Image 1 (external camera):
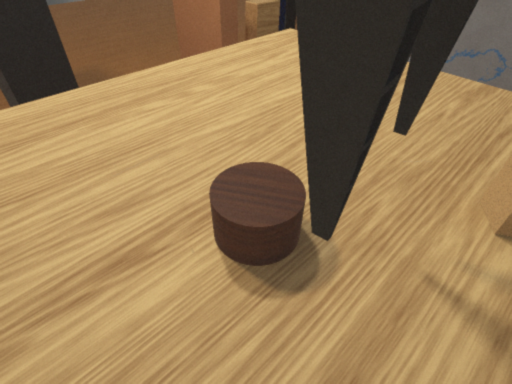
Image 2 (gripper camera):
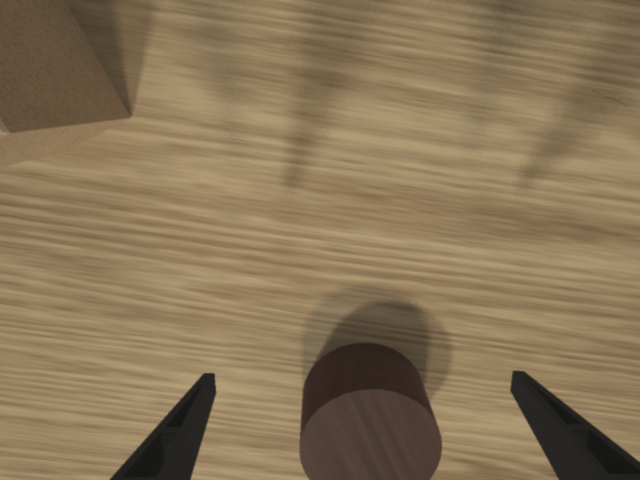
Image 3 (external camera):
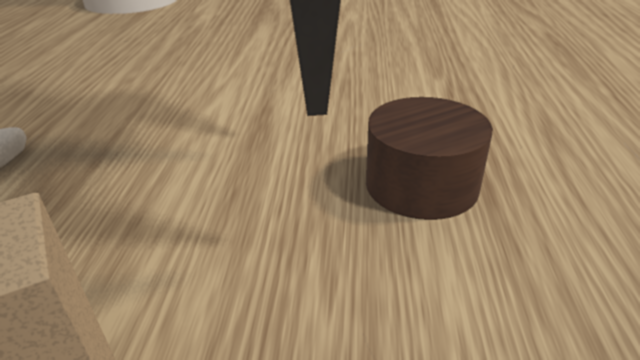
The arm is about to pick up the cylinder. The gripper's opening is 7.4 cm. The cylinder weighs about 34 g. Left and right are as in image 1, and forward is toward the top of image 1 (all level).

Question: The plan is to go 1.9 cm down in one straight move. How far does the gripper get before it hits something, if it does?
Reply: All the way
